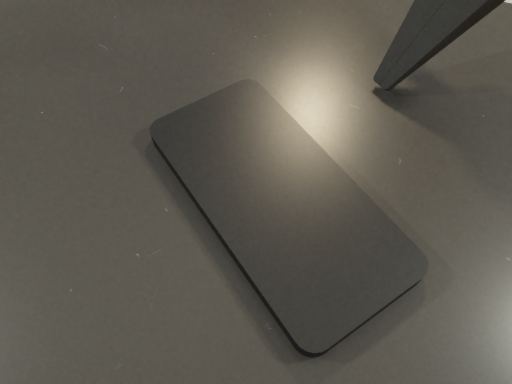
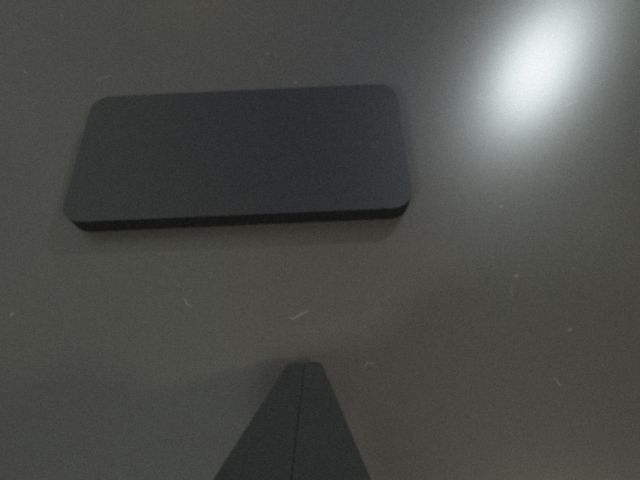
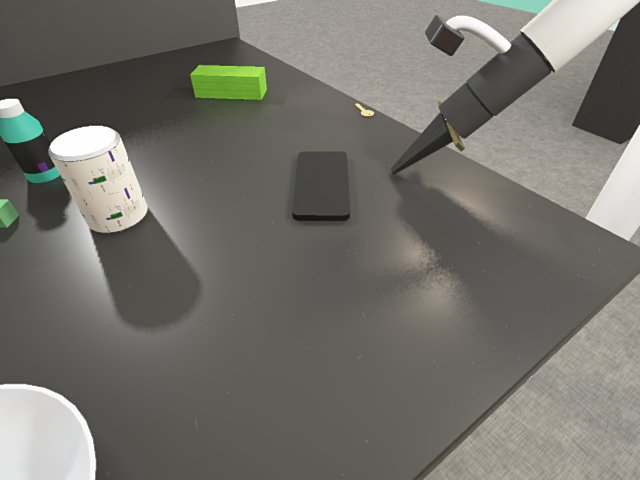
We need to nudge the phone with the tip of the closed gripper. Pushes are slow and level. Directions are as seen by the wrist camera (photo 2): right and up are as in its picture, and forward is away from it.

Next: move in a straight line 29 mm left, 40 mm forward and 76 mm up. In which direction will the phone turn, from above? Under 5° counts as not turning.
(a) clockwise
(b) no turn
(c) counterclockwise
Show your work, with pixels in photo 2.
The push goes from [304, 366] to [245, 179].
In photo 2, it goes mostly up.
The center of mass is at [241, 153].
The push's line passes through the center of mass.
Pushing up, through the center of mass, slides it with almost no turn.
Answer: b
